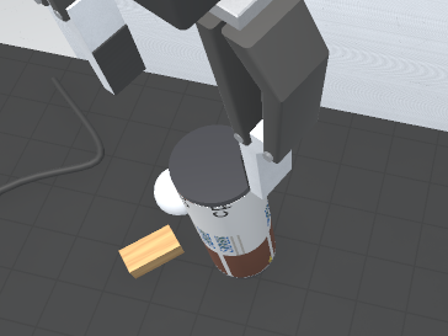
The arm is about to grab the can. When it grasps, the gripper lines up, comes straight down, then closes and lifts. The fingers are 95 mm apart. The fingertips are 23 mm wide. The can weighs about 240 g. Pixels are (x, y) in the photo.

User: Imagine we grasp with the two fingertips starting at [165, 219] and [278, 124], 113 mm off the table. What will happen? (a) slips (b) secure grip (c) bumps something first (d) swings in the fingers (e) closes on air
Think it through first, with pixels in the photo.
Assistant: Way in: clear.
The fingers overlap it by 21 mm from their tips.
Width at the pads: 53 mm
Once gripped, the pads press on it head-on.
Weight: about 240 g
Center of mass: [231, 213], 4 mm horizontally from the middle of where it's gripped
The pads can hold that.
Answer: b
